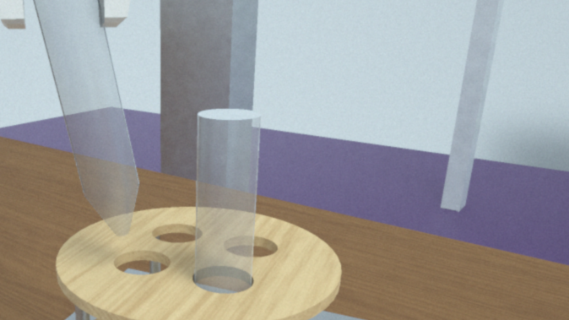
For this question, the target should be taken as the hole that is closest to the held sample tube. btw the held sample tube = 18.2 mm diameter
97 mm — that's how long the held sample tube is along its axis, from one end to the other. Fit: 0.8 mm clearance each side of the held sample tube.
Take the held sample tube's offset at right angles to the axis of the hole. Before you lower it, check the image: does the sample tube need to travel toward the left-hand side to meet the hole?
No
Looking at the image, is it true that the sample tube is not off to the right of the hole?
Yes
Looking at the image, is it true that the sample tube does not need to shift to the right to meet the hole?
No
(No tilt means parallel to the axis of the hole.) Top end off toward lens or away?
toward
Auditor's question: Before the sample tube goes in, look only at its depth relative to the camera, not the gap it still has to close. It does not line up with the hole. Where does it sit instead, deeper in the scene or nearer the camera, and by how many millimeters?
Nearer the camera, 2 mm
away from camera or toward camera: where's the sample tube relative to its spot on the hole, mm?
toward camera, 2 mm
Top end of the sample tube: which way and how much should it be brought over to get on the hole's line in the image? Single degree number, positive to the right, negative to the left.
10.8°
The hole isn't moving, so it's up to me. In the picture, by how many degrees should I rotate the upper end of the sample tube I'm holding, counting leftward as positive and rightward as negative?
-10.8°
